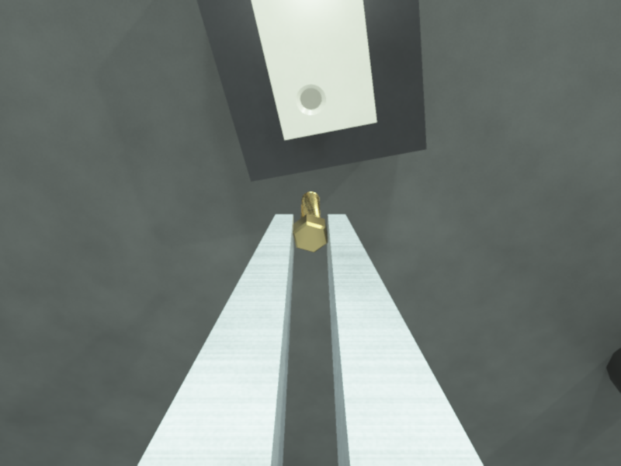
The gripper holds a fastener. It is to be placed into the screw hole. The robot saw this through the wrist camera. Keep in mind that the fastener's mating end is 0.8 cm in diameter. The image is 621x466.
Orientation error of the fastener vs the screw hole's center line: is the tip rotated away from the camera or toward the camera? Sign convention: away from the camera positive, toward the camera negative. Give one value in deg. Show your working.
If it were straight, the fastener would be seen about 27° from end-on
It's seen about 29° from end-on
Its rear end leans 29 - 27 = 2° away from the camera, so its tip points toward the camera
So: -2

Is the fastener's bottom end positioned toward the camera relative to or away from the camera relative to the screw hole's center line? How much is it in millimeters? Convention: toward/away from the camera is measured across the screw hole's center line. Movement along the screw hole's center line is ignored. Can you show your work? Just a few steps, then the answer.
Tip at (310, 199), screw hole at (310, 100)
Gap along the axis ≈ 13.0 mm
Pushed straight in, it lands at (310, 186)
Its miss has a component of 86.1 px away from the camera
Scale that way ≈ 2.2 px/mm
Offset = 86.1 / 2.2 = 39.1 mm
So: away, 39.1 mm
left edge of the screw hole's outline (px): (300, 100)
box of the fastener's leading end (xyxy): [301, 191, 319, 206]
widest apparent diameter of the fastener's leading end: 18 px
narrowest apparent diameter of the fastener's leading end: 15 px
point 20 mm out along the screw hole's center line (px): (311, 113)
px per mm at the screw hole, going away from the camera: 2.5
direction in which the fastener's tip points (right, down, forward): [0.00, -0.56, 0.83]
